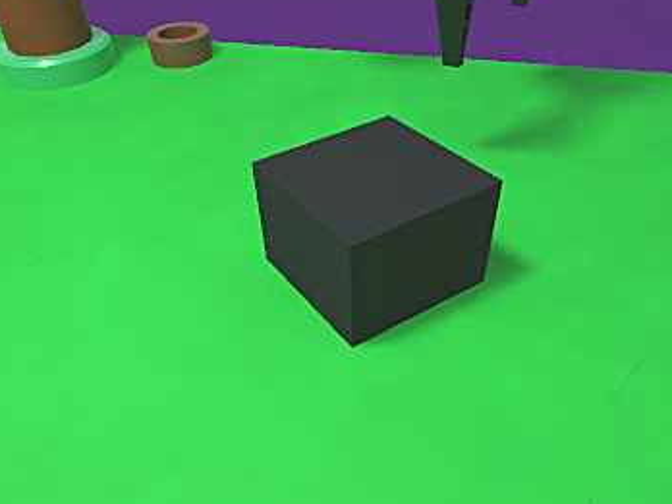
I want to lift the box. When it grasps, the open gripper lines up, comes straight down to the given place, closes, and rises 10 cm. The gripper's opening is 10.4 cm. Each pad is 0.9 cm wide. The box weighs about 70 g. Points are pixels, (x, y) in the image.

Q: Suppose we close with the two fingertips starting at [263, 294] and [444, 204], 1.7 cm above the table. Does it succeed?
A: Yes.
